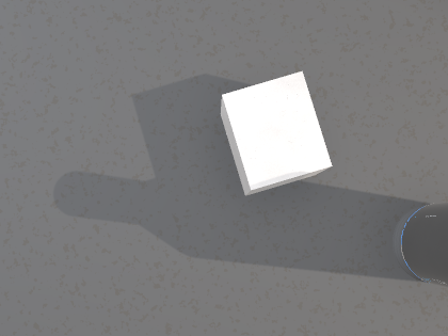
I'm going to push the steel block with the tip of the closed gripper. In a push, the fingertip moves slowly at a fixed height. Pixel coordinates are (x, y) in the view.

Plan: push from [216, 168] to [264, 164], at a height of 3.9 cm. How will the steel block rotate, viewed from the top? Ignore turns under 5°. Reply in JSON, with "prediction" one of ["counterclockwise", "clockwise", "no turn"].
{"prediction": "counterclockwise"}

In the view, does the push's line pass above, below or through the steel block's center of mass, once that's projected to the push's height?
Below it

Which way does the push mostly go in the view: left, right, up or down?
right
